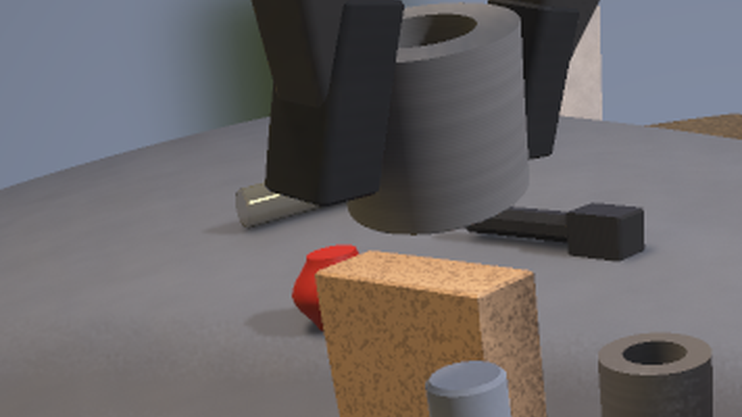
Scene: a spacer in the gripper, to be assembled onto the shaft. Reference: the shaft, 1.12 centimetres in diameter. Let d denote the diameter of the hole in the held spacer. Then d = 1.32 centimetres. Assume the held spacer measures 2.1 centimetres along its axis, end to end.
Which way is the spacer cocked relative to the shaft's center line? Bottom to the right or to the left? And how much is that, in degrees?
Right, 2°

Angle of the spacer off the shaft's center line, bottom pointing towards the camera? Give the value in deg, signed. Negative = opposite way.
-15

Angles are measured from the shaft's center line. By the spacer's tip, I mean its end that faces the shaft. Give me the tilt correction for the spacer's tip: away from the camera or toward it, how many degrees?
Toward the camera, 15°
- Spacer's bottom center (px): [438, 190]
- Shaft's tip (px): [465, 374]
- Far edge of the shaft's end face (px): [463, 361]
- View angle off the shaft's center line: 68°
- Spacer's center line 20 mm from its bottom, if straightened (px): [426, 33]
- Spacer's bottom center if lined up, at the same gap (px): [445, 191]
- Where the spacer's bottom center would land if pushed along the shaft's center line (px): [458, 373]
